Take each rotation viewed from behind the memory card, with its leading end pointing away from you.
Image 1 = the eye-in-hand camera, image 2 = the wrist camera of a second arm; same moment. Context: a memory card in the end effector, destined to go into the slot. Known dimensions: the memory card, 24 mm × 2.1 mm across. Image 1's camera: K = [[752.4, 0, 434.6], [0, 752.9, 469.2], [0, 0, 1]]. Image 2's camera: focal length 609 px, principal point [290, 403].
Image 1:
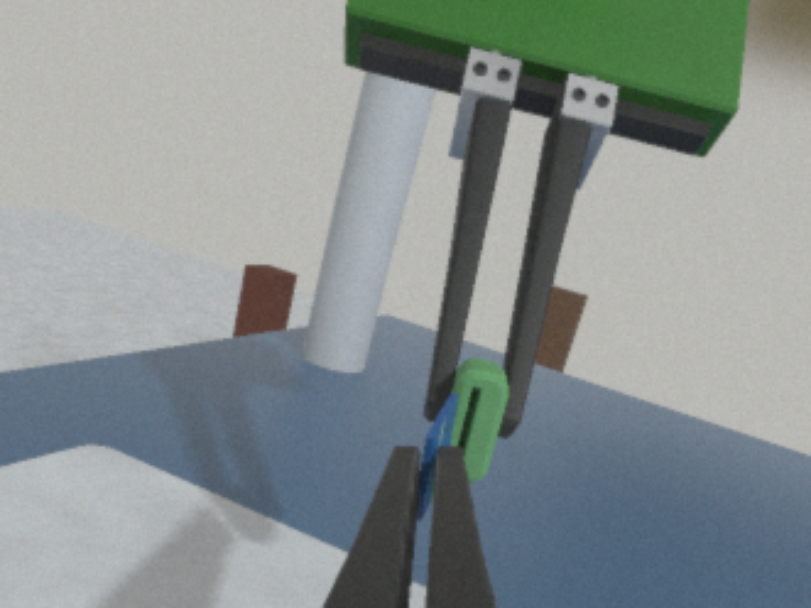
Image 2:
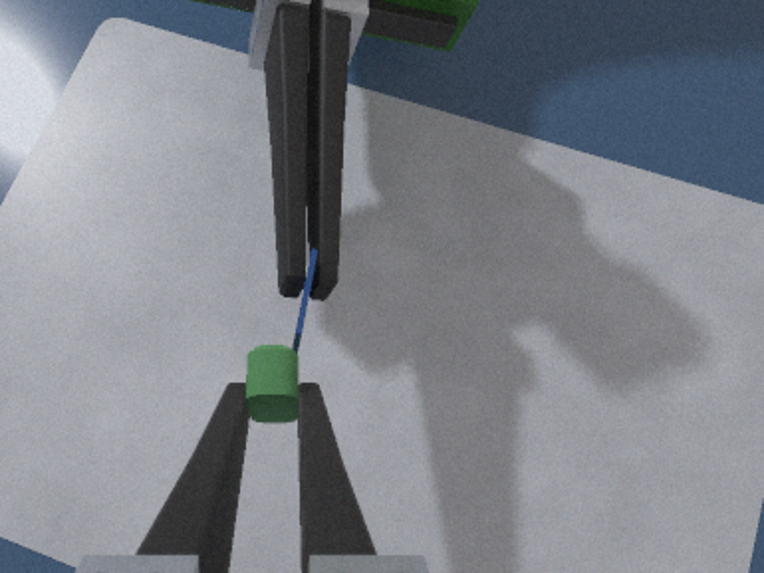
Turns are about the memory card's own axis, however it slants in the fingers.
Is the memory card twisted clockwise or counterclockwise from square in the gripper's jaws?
clockwise
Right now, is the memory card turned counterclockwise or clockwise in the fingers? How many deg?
clockwise, 8 degrees
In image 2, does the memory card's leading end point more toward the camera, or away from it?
toward
